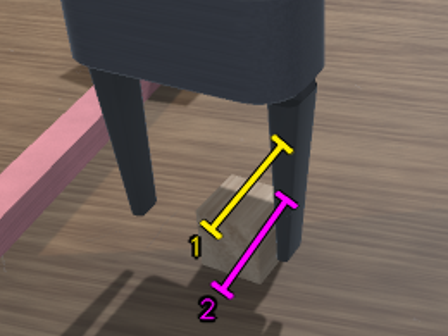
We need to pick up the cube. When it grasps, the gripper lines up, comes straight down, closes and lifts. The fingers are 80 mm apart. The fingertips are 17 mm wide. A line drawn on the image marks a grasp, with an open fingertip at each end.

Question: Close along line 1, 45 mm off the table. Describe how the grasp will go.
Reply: The fingers miss it, and close on air.
